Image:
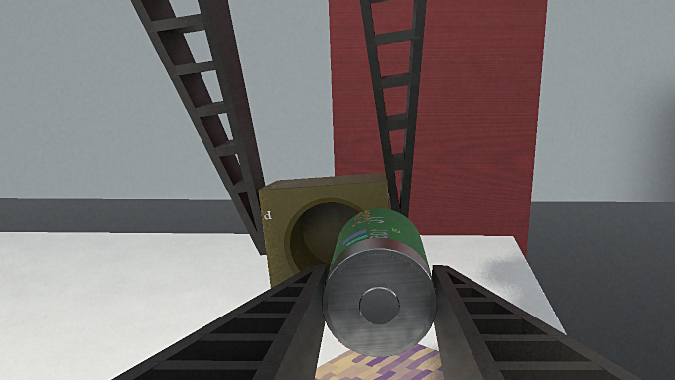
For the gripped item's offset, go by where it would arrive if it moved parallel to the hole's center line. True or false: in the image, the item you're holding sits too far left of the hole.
False
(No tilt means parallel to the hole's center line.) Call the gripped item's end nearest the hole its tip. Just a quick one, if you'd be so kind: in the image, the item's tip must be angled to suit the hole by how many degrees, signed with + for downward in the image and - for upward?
+3°
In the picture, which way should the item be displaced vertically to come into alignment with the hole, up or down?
Up
